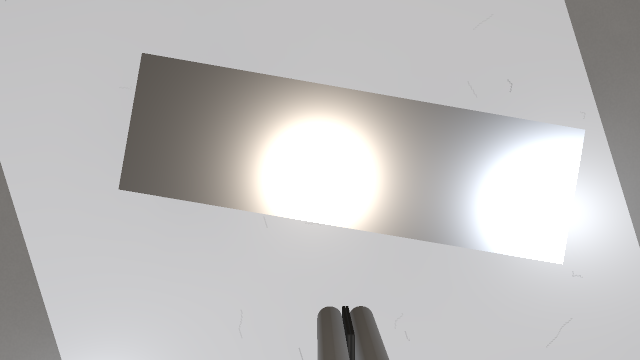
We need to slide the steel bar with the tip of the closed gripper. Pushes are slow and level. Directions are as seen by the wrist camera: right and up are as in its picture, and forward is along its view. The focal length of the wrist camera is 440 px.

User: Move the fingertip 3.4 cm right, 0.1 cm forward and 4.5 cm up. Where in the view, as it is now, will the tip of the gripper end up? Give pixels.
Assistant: (454, 194)

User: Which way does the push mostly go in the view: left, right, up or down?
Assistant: up

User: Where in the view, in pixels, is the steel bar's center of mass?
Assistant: (349, 161)

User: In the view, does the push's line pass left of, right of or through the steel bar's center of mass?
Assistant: Right of it

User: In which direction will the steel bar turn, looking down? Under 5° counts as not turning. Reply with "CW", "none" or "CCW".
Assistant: CCW

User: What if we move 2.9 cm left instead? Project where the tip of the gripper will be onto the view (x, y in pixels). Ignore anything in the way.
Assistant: (253, 338)
